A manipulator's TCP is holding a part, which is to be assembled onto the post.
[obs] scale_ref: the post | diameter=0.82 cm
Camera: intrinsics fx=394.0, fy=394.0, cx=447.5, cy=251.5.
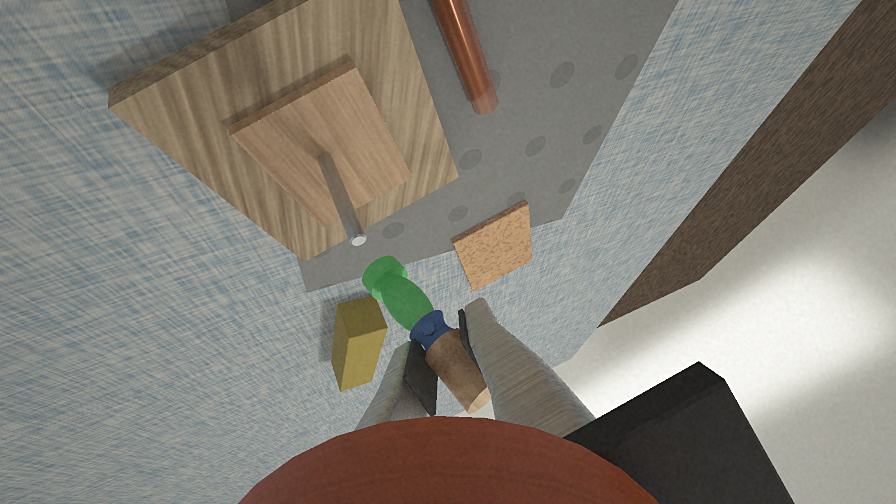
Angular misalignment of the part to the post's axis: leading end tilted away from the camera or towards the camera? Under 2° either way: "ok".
away

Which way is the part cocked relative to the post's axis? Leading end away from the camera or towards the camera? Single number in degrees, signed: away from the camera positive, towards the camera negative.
5
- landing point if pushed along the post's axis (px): [365, 236]
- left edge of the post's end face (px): [352, 243]
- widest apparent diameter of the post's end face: 14 px
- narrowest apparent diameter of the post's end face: 8 px
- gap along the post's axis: 20.8 mm
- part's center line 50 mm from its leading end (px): [452, 355]
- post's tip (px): [358, 241]

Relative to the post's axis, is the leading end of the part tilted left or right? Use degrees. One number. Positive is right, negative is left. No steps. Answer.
-14
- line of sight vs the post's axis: 52°
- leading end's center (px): [379, 271]

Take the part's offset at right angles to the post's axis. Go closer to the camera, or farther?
Farther.

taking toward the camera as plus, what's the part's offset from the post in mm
+1.3 mm
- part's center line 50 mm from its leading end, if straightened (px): [424, 376]
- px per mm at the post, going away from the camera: 1.3
